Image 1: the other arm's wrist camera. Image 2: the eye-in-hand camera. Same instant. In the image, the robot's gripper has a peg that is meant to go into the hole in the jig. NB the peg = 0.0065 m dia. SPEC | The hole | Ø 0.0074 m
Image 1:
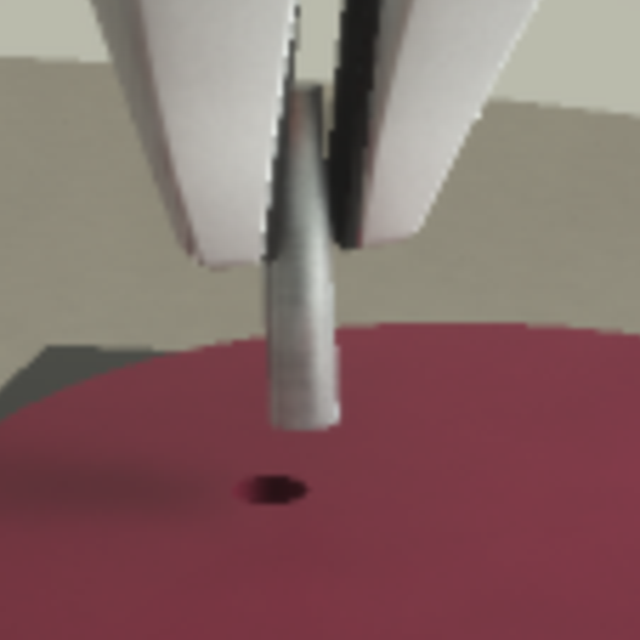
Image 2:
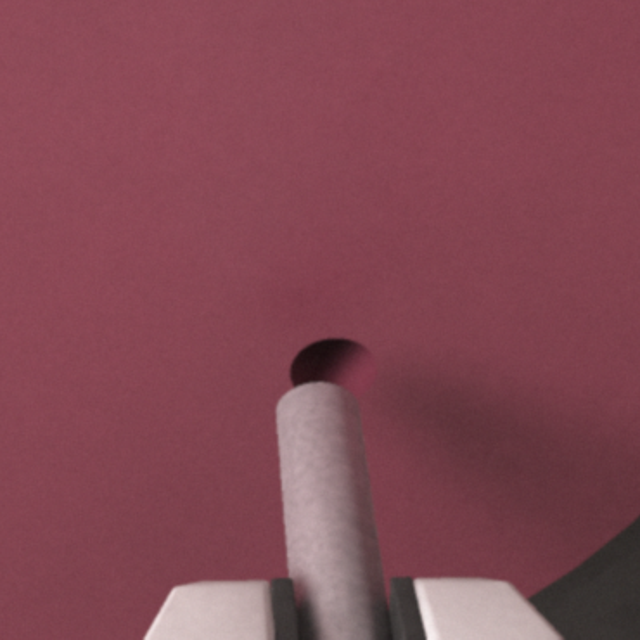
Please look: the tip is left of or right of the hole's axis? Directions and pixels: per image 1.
Right
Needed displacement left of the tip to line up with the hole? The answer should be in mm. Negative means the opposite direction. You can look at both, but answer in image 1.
3
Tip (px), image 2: (317, 410)
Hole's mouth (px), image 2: (333, 371)
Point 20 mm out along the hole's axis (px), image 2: (363, 571)
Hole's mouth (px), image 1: (269, 489)
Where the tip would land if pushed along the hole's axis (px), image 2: (308, 342)
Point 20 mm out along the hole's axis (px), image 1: (266, 290)
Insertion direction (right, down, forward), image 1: [-0.01, 0.89, 0.45]
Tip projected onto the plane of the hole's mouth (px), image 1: (305, 496)
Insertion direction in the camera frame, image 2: [-0.01, -0.46, 0.89]
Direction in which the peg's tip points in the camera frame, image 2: [-0.01, -0.54, 0.84]
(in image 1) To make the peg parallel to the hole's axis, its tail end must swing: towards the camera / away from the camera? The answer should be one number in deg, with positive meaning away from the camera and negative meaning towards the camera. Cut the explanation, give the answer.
-5
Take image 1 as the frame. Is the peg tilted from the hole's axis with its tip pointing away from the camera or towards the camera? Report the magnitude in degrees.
Towards, 5°
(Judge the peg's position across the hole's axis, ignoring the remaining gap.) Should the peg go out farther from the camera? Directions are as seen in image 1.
Yes
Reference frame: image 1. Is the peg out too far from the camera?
No
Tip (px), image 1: (304, 420)
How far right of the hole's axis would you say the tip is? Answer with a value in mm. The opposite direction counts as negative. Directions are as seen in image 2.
-2
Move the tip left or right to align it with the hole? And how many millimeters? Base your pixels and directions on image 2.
Right, 2 mm
